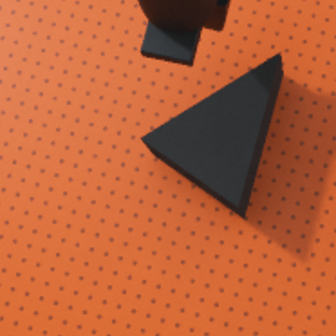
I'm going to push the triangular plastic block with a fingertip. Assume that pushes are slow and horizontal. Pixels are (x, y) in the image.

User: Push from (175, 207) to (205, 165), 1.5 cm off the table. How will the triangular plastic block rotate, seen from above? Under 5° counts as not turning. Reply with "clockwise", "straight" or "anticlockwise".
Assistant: straight
